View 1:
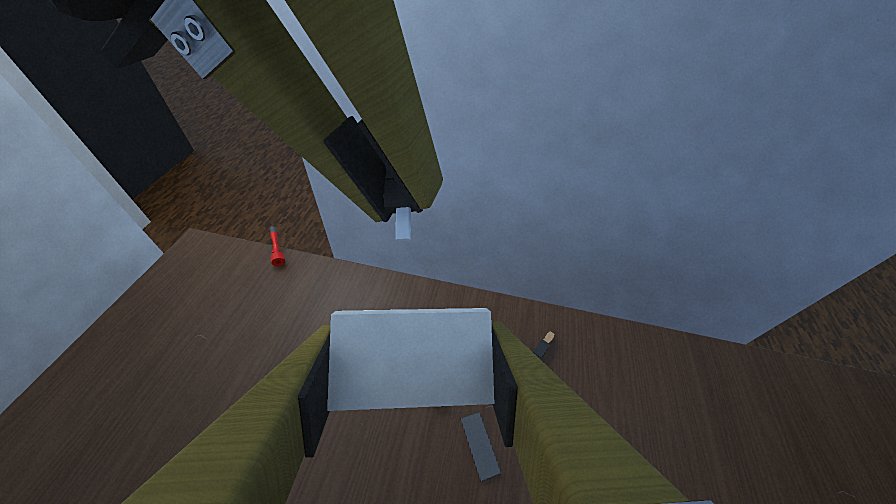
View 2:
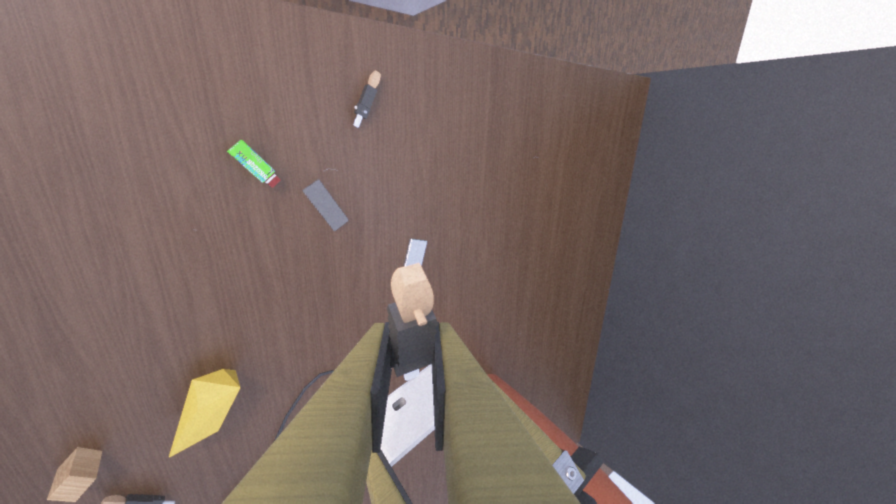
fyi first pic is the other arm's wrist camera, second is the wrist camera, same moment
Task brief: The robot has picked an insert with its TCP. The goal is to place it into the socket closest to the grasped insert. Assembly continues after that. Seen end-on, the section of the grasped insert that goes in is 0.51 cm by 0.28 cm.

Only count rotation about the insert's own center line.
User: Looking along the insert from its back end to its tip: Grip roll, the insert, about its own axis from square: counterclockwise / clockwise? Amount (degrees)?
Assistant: 21 deg counterclockwise

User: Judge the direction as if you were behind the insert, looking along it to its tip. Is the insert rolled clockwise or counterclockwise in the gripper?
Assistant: counterclockwise

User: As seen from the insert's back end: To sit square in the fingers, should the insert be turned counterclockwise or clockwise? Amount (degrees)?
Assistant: 21 deg clockwise

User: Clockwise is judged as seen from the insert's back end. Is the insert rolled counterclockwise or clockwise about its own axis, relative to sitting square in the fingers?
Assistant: counterclockwise
